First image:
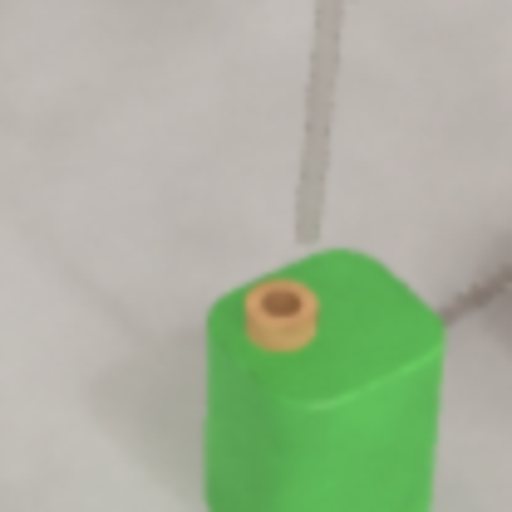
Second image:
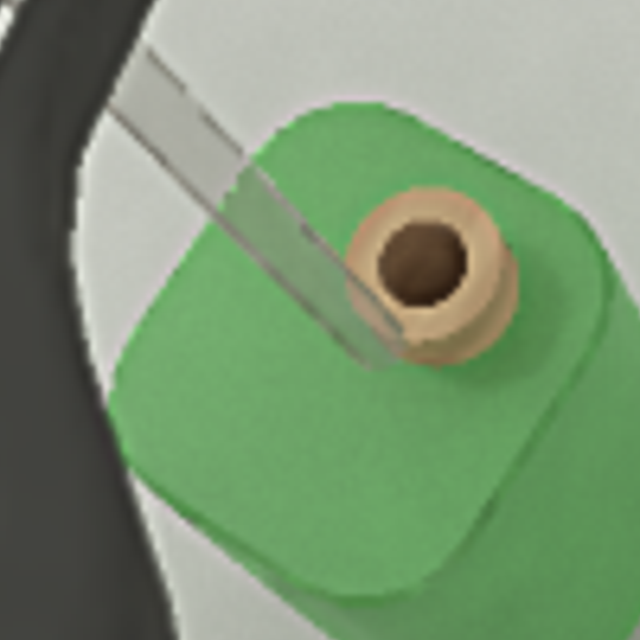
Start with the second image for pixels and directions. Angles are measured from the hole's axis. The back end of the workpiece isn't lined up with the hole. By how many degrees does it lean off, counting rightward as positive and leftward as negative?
-3°
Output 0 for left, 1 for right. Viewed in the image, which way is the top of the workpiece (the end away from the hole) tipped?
0
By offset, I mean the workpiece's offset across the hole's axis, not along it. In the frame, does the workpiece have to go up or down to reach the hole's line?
It has to go up in the frame.
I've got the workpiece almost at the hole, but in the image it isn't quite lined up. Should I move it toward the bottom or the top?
top
